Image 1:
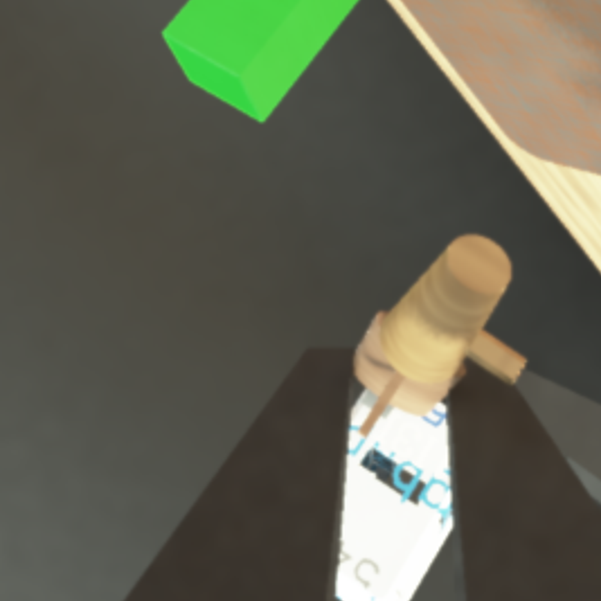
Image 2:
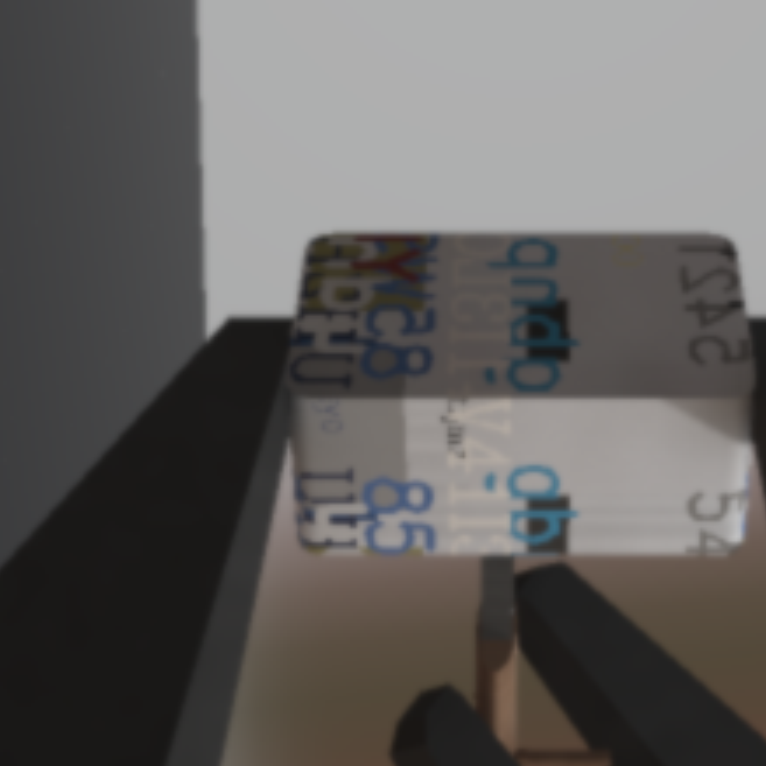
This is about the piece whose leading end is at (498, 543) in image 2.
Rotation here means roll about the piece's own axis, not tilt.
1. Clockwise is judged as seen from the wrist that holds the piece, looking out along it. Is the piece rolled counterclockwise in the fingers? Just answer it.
No
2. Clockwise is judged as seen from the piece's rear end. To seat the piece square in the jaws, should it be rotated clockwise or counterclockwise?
Counterclockwise
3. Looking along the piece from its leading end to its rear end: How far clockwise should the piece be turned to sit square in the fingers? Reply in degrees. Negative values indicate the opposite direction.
31.4
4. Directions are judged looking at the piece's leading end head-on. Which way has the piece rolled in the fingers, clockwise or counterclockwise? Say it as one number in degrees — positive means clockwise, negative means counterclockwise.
-31.4
